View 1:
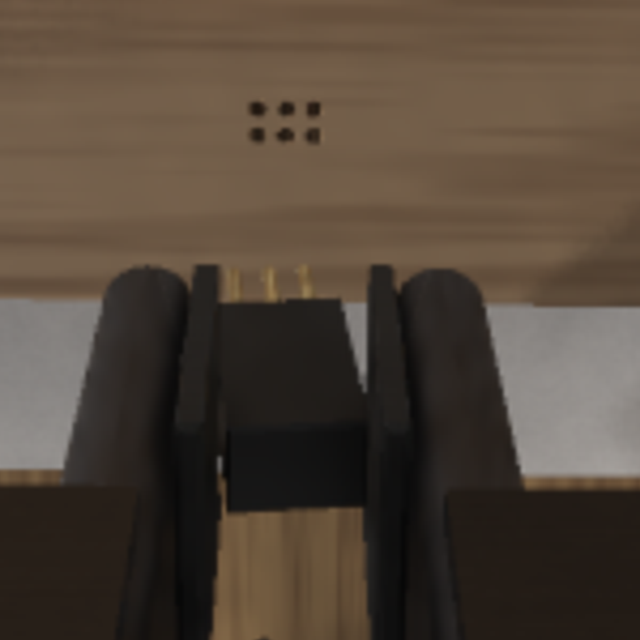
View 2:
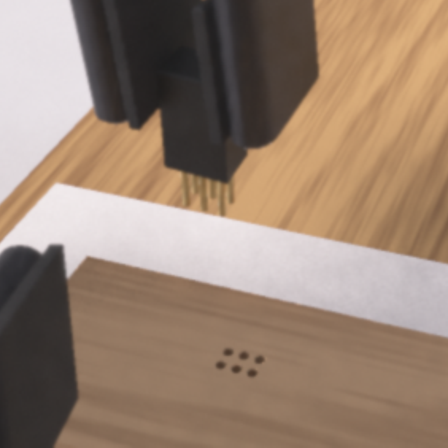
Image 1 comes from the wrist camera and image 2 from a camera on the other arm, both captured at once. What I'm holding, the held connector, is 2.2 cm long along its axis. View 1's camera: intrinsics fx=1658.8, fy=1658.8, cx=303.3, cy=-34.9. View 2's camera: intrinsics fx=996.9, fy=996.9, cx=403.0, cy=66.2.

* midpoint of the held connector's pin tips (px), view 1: (268, 287)
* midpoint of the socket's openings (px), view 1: (285, 123)
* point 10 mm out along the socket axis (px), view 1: (284, 169)
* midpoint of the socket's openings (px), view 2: (240, 361)
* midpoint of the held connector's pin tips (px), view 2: (208, 202)
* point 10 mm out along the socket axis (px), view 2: (232, 314)
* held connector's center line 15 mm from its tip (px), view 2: (204, 112)
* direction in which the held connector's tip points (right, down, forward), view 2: [-0.07, 0.82, 0.57]
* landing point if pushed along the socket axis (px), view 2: (234, 360)
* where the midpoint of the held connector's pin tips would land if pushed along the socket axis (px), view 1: (275, 122)
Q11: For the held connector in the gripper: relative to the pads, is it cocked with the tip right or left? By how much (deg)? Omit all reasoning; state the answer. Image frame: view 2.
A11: left, 6°
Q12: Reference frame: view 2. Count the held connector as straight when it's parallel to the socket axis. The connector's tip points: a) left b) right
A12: a
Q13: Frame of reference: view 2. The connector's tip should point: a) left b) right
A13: b
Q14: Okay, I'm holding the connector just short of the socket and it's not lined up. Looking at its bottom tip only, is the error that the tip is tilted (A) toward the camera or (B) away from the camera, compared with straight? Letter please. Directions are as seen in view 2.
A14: B
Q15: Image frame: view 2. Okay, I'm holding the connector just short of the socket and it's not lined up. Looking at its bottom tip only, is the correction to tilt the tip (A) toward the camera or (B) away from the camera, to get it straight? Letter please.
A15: A
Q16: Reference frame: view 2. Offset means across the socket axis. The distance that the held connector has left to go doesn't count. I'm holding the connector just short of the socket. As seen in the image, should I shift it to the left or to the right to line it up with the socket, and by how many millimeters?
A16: To the right, 0.8 mm
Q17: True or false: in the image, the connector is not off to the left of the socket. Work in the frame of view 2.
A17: False
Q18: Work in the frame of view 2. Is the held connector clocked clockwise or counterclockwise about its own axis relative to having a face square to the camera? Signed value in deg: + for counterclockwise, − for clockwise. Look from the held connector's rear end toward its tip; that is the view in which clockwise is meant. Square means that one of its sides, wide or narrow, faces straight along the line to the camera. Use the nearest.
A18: -28
